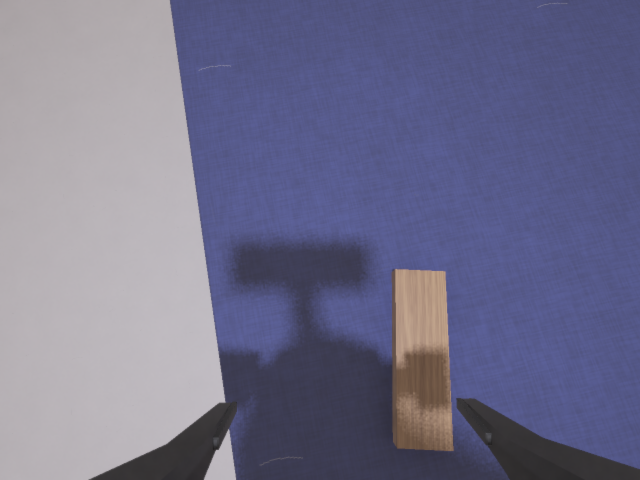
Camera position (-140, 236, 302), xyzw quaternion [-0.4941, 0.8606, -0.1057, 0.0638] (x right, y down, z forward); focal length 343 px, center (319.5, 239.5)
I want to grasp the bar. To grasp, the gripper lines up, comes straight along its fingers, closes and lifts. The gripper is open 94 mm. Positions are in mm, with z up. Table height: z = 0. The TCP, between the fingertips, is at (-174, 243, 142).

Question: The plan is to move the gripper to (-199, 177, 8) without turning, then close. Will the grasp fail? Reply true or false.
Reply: false

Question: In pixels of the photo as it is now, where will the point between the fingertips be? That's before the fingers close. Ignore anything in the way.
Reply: (419, 353)

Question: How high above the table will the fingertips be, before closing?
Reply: 8 mm

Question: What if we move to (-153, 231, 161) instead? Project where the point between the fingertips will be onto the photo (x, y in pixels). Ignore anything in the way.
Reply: (346, 348)

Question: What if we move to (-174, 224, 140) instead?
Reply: (383, 379)

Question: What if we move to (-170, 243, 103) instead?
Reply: (337, 382)

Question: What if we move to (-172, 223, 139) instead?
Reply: (382, 375)
